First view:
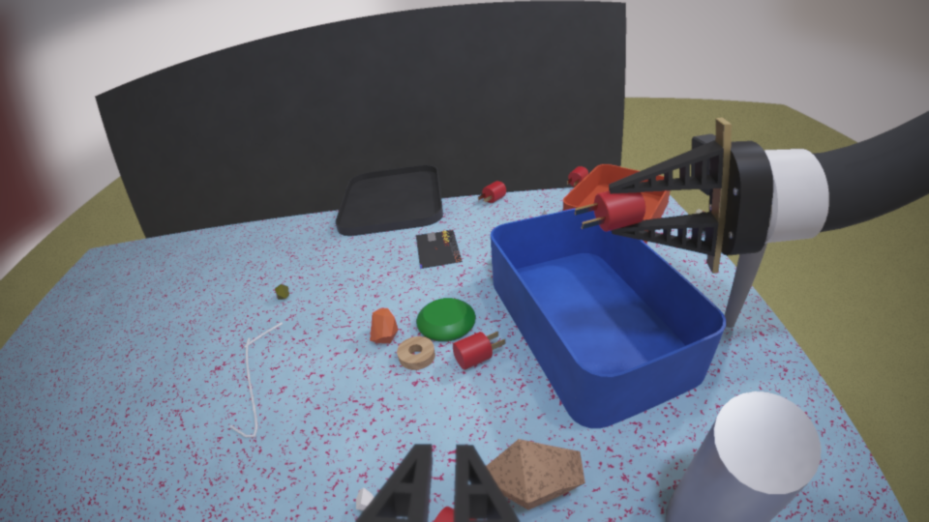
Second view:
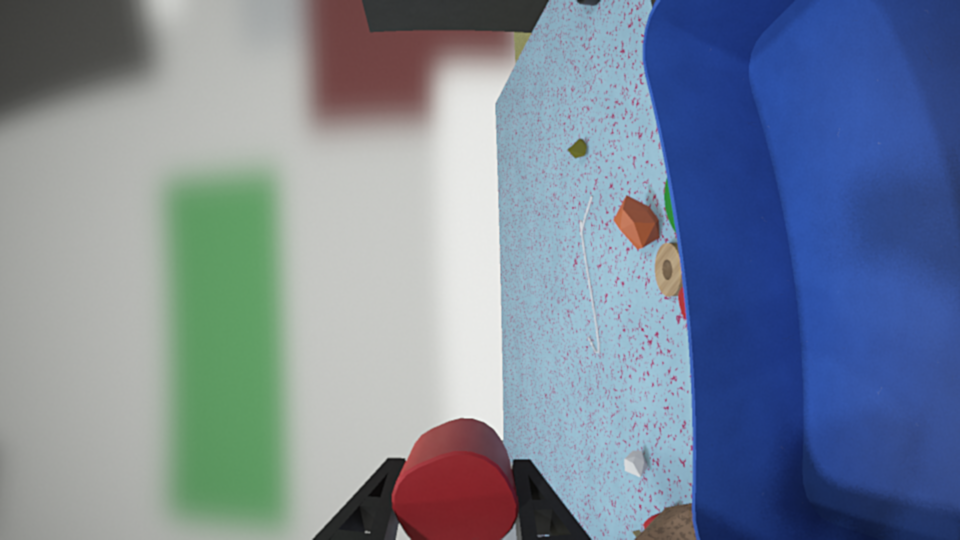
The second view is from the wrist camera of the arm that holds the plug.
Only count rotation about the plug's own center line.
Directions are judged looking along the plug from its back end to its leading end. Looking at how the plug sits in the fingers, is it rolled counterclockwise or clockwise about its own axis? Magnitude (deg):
counterclockwise, 26°

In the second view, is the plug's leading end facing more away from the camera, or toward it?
away
